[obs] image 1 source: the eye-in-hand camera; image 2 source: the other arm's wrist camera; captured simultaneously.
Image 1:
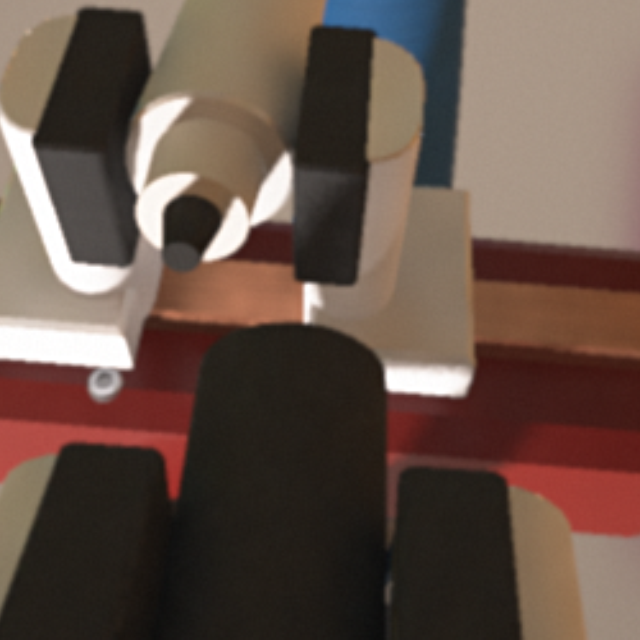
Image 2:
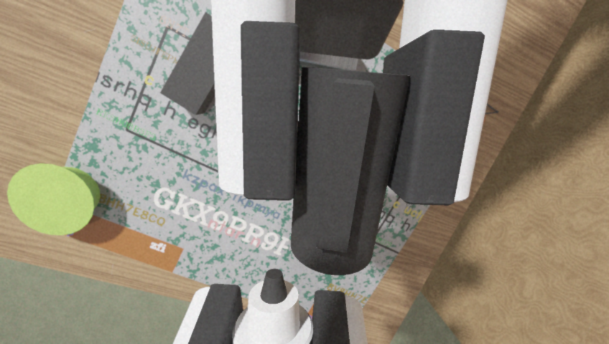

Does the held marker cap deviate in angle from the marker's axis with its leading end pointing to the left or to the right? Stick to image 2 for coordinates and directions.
left
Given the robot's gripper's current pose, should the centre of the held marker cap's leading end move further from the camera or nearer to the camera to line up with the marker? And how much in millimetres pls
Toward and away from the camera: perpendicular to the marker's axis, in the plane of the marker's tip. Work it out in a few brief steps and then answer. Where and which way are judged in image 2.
Image 2: leading end at [330, 246], marker at [274, 273]
Image 1: leading end at [293, 374], marker at [180, 257]
Let g be the gap along the axis, d the offset away from image 2's camera, and s the offset to the right in image 2
s ≈ 12.8 mm
In image 2 it looks 5.2 mm out along the axis: 0.82 g + 0.57 d - 0.07 s = 5.2
In image 1 it looks 7.6 mm out along the axis: 0.71 g - 0.68 d - 0.18 s = 7.6
Solving: g = 10.2 mm, d = -3.9 mm
Final answer: further, 3.9 mm
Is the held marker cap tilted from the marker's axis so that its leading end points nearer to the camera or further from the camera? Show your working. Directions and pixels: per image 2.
If it were straight, the held marker cap would be seen about 61° from end-on
It's seen about 53° from end-on
Its back end leans 61 - 53 = 8° nearer to the camera, so its leading end points further from the camera
Final answer: further
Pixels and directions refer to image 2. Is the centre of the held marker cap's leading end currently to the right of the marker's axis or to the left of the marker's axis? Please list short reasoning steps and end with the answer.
Leading end at [330, 246], marker at [274, 273]
Gap along the axis ≈ 10.1 mm
Pushed straight on, it lands at [328, 286]
Its miss has a component of 54.4 px to the right
Scale that way ≈ 4.25 px/mm
Offset = 54.4 / 4.25 = 12.8 mm
Final answer: right
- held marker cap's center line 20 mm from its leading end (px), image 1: [273, 607]
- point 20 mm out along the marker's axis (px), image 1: [129, 427]
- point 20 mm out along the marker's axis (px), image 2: [274, 195]
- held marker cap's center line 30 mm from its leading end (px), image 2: [349, 107]
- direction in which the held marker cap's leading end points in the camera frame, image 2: [-0.07, 0.92, 0.38]
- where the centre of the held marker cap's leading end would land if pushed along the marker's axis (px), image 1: [304, 295]
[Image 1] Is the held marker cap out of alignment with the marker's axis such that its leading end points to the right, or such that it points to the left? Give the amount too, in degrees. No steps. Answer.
left, 3°
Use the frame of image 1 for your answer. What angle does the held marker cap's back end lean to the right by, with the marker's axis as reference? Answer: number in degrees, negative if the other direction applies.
+3
